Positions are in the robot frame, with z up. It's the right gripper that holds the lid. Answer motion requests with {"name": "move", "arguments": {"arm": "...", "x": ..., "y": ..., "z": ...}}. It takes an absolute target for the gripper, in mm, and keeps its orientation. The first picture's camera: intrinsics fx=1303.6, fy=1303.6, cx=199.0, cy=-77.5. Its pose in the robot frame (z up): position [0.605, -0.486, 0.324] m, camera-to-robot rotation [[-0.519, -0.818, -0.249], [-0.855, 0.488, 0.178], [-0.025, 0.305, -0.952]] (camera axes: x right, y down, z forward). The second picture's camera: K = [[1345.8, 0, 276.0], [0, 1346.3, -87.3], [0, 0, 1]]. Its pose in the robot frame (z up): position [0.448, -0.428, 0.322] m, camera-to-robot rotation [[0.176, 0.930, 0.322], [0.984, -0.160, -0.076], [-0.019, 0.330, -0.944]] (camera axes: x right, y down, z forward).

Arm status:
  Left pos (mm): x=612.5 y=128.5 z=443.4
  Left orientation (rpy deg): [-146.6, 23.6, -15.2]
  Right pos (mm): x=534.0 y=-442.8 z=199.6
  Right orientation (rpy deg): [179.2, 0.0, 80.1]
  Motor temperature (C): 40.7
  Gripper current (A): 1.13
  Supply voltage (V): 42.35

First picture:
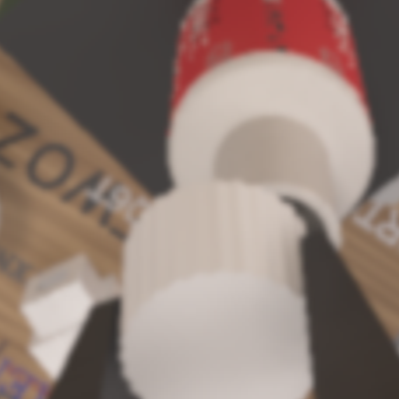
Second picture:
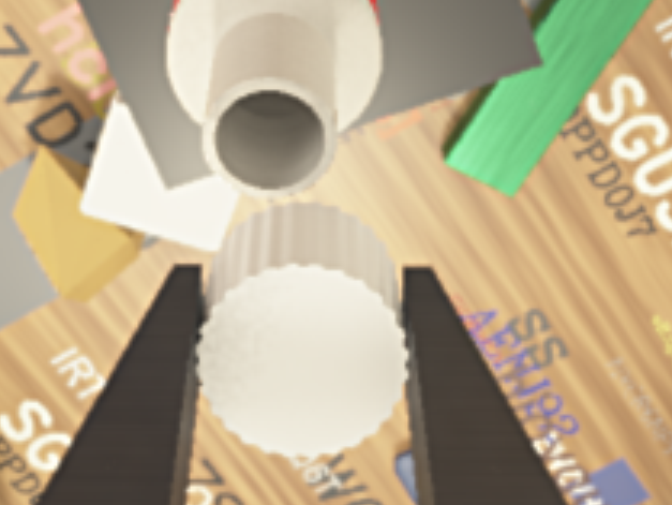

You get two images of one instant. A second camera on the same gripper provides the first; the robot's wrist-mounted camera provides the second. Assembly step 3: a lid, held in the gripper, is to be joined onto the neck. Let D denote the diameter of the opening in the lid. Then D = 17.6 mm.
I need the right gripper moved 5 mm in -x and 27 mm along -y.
{"name": "move", "arguments": {"arm": "right", "x": 529.0, "y": -469.8, "z": 199.6}}

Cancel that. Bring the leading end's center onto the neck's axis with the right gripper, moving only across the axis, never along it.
{"name": "move", "arguments": {"arm": "right", "x": 523.6, "y": -445.0, "z": 199.6}}

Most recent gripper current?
1.13 A
